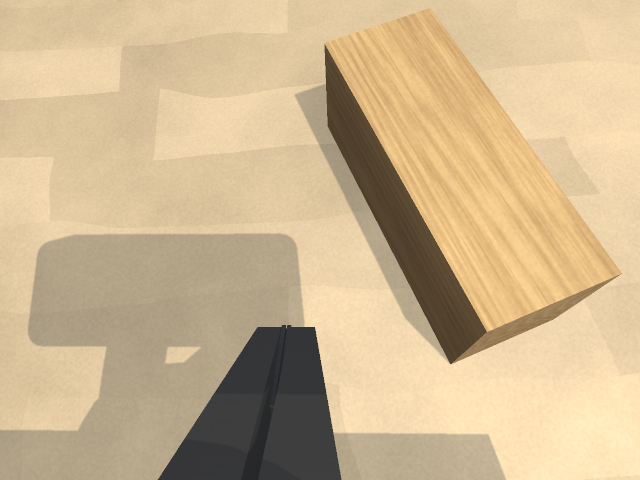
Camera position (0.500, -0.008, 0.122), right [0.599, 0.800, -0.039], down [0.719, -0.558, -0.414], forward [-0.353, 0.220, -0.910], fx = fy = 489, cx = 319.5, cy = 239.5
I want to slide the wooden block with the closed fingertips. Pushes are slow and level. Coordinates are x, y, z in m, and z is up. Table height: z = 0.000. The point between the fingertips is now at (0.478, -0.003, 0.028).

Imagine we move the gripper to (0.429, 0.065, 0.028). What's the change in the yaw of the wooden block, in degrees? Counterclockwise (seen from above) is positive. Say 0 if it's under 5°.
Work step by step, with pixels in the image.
The push goes from (288, 346) to (394, 36).
In the image, it goes mostly up.
The center of mass is at (440, 182). Projected to the push's height, it's at (449, 156).
The push's line passes left of the center of mass.
Pushing up, left of the center of mass, turns it clockwise.
Answer: -24
